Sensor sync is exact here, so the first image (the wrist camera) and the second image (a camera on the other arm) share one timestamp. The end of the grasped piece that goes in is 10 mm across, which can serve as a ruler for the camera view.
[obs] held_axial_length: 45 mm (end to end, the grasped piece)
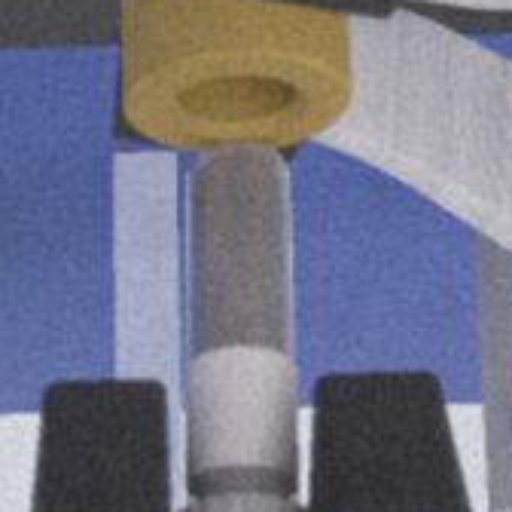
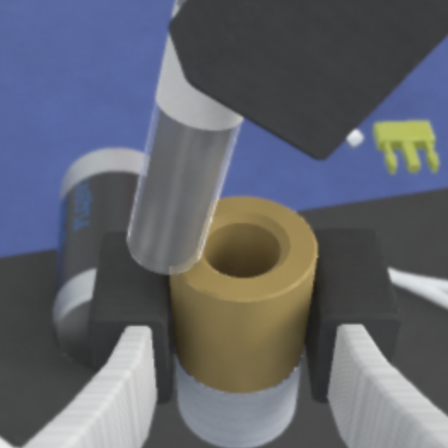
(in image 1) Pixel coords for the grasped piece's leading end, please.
(237, 170)

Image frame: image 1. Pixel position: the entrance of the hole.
(237, 108)

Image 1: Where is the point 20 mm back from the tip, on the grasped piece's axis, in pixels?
(240, 353)

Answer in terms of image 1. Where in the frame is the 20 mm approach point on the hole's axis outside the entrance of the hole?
(243, 328)

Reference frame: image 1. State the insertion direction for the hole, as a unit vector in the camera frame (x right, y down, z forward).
[-0.02, -0.99, 0.15]

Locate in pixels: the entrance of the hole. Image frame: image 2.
(242, 243)

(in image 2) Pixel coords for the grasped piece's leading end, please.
(163, 250)

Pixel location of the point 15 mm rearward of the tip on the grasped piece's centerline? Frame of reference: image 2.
(186, 157)

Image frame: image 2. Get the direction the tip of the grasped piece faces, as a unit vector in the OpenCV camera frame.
[-0.21, 0.70, 0.68]

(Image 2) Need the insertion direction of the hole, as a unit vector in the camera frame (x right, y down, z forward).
[0.03, 0.67, 0.74]

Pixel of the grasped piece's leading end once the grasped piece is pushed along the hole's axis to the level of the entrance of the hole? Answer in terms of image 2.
(163, 257)

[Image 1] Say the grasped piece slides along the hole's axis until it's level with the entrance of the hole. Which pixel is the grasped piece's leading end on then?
(237, 157)

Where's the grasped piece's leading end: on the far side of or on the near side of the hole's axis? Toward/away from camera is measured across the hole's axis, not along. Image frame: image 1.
far side

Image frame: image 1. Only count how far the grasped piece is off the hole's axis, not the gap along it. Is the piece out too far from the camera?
Yes

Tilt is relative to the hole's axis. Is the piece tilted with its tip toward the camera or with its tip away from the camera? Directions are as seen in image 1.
It's tilted 14° with its tip away from the camera.

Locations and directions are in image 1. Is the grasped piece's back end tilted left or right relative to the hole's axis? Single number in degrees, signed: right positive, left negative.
-1
